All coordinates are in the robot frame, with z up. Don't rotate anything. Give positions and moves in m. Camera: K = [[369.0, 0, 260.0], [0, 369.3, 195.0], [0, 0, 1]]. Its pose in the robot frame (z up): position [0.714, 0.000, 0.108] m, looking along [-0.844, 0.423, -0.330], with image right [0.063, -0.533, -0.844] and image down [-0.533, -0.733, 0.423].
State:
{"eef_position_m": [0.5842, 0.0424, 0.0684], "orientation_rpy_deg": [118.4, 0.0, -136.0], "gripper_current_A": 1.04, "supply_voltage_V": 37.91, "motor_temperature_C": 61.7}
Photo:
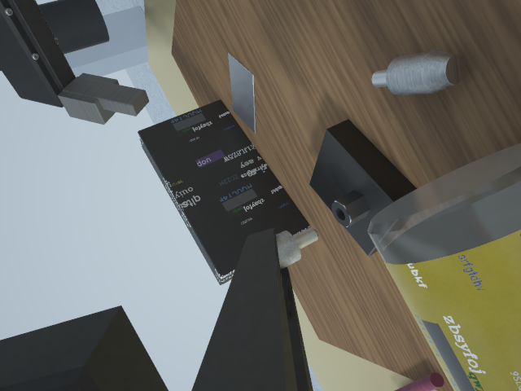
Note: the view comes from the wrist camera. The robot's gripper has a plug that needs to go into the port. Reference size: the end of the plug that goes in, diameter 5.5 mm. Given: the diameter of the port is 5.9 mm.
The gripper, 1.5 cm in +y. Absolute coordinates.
[0.5842, 0.0574, 0.0684]
